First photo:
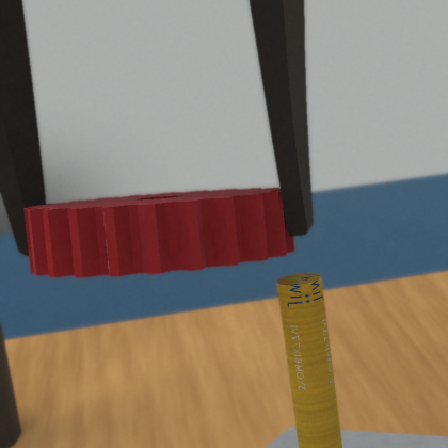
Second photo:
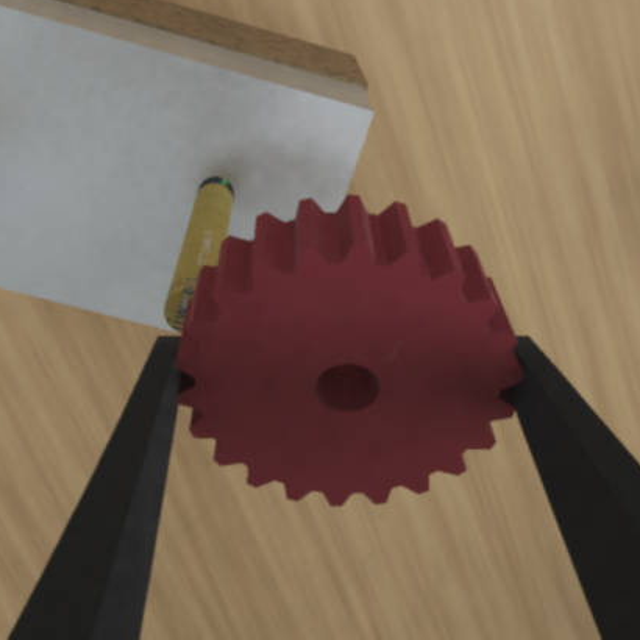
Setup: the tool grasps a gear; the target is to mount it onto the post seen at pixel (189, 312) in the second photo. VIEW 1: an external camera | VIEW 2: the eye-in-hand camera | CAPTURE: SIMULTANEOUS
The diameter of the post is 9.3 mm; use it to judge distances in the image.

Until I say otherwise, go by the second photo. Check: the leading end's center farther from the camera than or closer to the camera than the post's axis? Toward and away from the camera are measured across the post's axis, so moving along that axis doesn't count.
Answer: Closer
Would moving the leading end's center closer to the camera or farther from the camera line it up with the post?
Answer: Farther
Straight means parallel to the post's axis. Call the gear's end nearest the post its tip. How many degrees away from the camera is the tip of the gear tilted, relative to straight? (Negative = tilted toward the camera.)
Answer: -8°
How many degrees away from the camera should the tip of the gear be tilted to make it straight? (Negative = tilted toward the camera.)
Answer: 8°
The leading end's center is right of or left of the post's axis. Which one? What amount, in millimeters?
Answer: 27.1 mm right
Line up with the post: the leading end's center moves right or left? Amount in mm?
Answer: 27.1 mm left
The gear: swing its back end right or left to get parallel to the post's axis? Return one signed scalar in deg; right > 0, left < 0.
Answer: 1
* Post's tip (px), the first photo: (299,279)
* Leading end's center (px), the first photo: (166,260)
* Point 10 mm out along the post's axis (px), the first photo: (293,232)
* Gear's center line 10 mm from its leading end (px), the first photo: (161,212)
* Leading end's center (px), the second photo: (341,327)
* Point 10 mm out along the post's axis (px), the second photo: (181,347)
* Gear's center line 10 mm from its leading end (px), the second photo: (345,373)
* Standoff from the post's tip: 6.3 mm
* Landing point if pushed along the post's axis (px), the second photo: (338,306)
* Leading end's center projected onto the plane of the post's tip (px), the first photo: (170,289)
